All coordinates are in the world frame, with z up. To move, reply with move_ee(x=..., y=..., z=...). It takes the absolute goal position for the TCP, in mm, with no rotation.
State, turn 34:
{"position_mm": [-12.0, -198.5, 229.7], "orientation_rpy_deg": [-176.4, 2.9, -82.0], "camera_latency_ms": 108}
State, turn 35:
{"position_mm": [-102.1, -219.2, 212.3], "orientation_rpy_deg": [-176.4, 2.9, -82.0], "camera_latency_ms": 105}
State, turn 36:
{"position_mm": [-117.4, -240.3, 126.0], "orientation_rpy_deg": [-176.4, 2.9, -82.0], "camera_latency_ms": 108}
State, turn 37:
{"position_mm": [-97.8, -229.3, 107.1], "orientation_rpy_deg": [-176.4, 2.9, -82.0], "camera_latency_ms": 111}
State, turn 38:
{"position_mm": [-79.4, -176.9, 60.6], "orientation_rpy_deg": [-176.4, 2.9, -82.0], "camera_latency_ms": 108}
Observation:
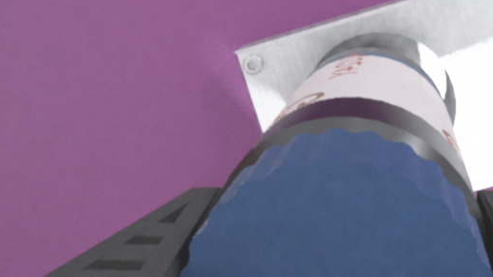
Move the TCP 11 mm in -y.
move_ee(x=-79.4, y=-187.9, z=60.6)
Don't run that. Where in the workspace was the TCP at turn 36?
[-117.4, -240.3, 126.0]
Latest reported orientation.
[-176.4, 2.9, -82.0]
